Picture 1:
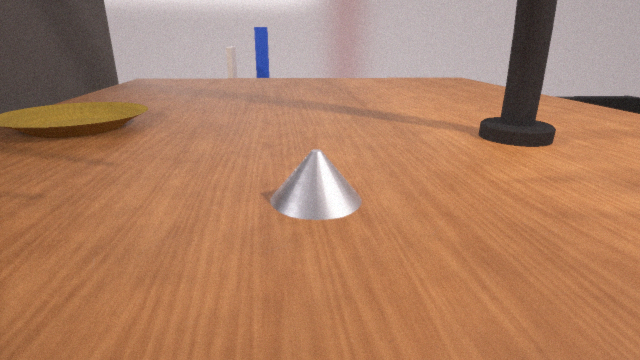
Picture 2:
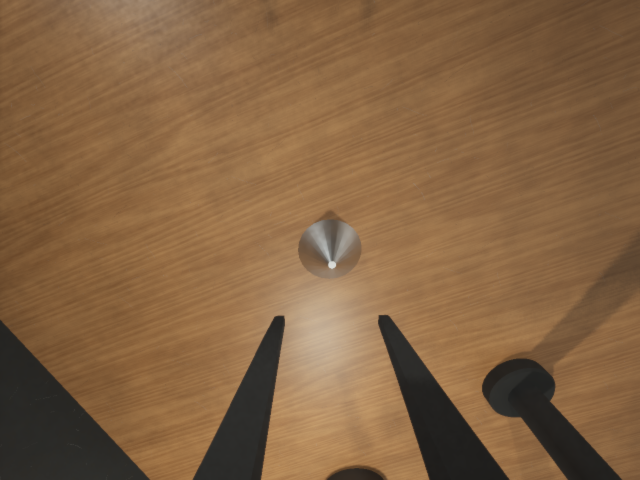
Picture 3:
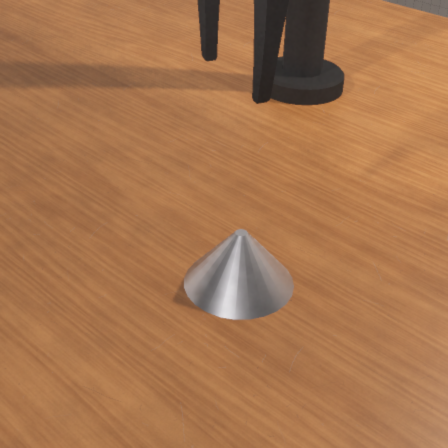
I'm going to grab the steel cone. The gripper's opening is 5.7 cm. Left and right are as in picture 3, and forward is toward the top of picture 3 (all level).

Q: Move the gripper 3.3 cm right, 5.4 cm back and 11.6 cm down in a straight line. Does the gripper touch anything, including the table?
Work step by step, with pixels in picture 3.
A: Path of the gripper's tip: (233, 79) to (286, 310)
Height above the table: 15.0 cm to 3.4 cm
Nothing is in the way.
Answer: No.
